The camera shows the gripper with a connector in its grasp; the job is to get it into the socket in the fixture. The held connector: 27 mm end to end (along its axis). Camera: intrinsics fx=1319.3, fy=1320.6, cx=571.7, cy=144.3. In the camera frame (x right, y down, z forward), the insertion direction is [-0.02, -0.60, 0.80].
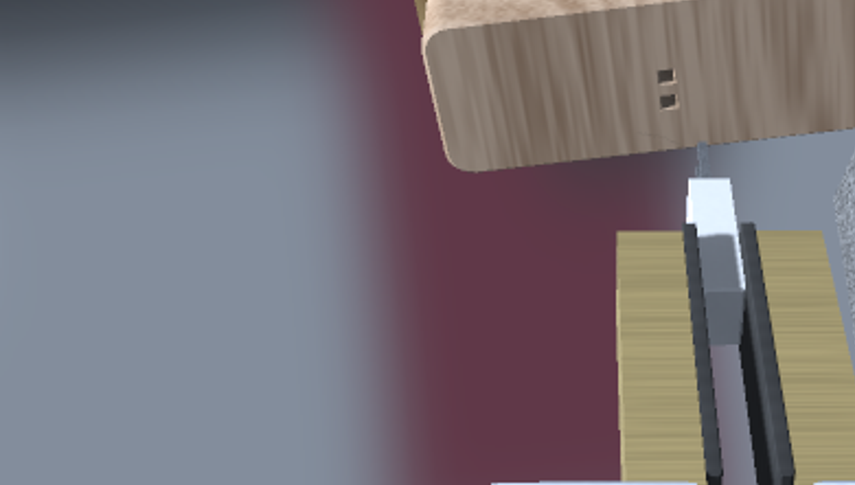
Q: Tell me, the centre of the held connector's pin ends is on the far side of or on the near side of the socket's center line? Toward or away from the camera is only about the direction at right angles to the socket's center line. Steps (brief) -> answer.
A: Tip at (701, 157), socket at (667, 89)
Gap along the axis ≈ 1.6 mm
Pushed straight in, it lands at (700, 149)
Its miss has a component of 63.5 px to the far side
Scale that way ≈ 6.95 px/mm
Offset = 63.5 / 6.95 = 9.1 mm
Final answer: Far side
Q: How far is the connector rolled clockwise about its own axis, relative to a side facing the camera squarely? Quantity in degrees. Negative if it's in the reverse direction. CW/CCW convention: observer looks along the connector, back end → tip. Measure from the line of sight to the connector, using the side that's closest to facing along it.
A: +8
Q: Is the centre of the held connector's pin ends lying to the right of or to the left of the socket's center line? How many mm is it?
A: Right, 2.6 mm
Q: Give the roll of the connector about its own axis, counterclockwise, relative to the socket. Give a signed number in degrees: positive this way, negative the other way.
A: -7
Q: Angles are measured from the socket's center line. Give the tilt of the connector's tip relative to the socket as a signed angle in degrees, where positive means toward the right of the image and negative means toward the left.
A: +2°
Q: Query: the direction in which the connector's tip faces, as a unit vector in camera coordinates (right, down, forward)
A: [0.00, -0.60, 0.80]
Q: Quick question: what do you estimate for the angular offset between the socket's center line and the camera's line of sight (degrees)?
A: 35°
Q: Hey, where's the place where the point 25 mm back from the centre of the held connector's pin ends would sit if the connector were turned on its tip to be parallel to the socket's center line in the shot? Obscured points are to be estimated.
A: (726, 305)
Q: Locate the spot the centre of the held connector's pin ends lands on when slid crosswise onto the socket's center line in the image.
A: (669, 97)
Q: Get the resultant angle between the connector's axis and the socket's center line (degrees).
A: 2°
